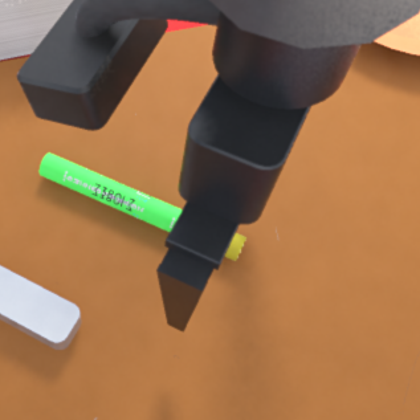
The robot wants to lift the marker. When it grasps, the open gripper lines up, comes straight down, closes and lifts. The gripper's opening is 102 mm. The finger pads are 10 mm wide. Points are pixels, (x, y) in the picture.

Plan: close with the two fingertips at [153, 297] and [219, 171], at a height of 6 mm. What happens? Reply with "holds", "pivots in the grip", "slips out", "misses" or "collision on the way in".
holds
